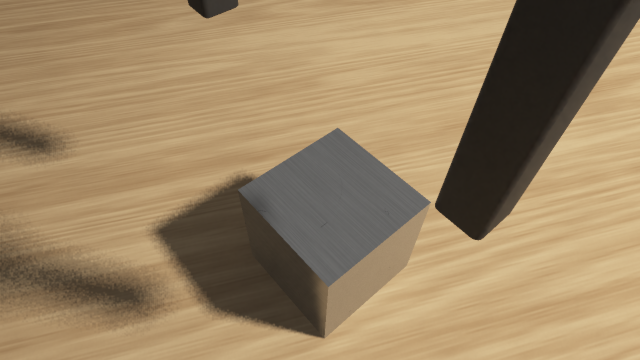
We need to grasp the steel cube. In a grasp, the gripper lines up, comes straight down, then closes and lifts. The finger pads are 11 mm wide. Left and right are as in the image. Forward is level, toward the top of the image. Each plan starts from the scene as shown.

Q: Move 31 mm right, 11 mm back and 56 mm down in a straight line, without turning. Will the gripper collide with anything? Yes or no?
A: Yes

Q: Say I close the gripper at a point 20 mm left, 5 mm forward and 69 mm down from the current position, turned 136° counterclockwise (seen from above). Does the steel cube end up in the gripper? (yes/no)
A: no

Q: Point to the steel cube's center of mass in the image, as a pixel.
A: (331, 231)

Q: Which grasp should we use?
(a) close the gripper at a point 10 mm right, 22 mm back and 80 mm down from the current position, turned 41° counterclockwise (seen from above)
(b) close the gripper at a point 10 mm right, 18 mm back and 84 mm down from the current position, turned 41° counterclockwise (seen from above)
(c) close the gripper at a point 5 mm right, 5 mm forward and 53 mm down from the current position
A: (c)

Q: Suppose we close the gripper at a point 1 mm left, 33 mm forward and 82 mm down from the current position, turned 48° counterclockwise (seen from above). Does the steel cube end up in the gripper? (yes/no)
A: no

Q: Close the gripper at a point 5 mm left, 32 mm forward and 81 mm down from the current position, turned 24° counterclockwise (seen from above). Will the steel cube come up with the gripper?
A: No.
